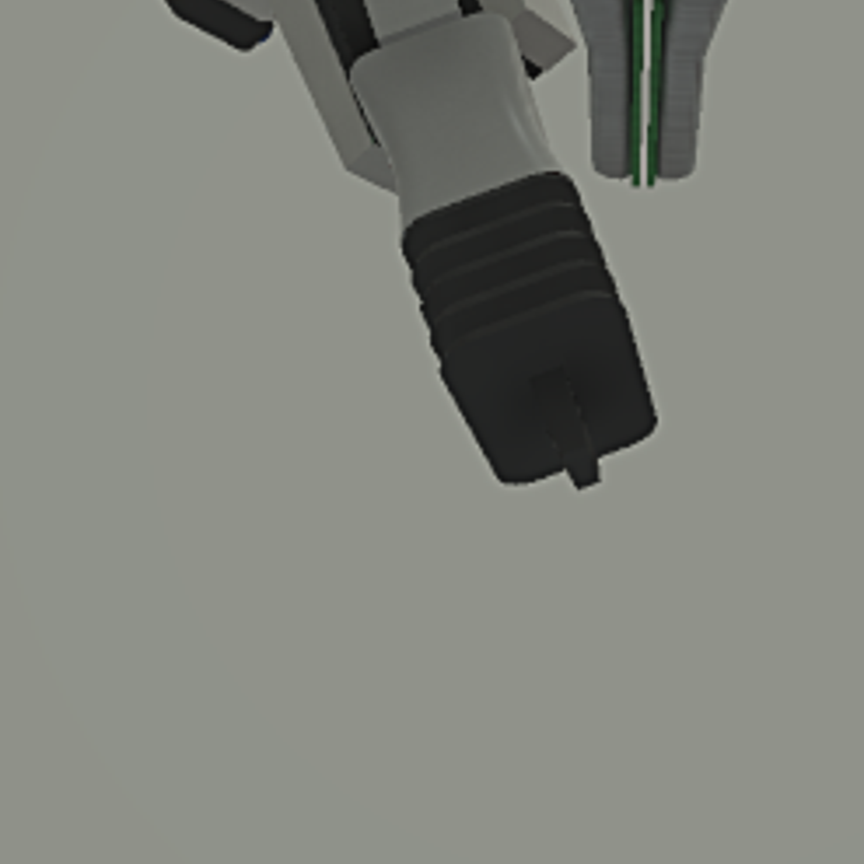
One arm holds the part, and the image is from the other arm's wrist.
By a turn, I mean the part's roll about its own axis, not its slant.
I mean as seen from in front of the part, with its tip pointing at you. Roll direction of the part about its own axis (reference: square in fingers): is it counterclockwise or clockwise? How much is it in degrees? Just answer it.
27° clockwise
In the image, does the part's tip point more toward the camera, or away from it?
toward
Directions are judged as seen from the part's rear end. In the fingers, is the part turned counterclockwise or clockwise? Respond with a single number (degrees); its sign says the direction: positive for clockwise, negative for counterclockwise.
-27
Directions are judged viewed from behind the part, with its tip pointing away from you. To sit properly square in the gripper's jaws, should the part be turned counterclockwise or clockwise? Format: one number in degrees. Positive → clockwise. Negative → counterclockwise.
27
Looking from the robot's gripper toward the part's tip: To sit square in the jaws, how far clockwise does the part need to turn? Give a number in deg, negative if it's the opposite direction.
27
